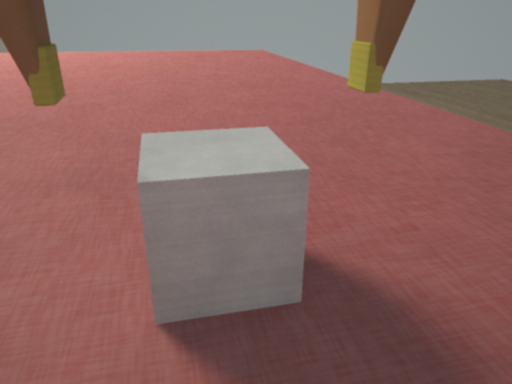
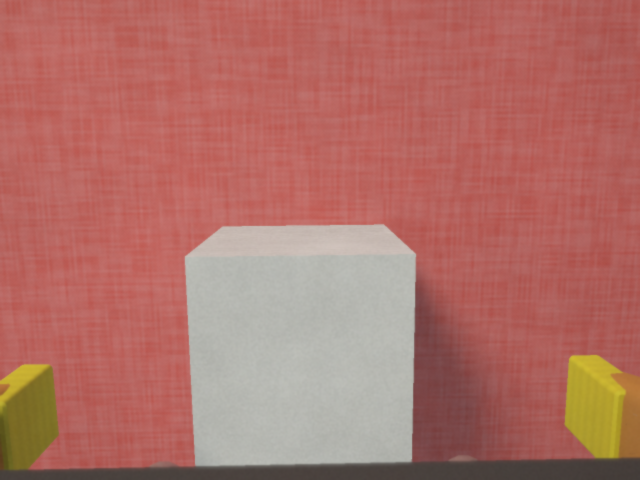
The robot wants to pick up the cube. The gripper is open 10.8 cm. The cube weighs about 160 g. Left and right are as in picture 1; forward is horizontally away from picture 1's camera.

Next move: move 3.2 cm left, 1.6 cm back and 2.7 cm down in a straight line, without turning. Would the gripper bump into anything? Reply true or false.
true
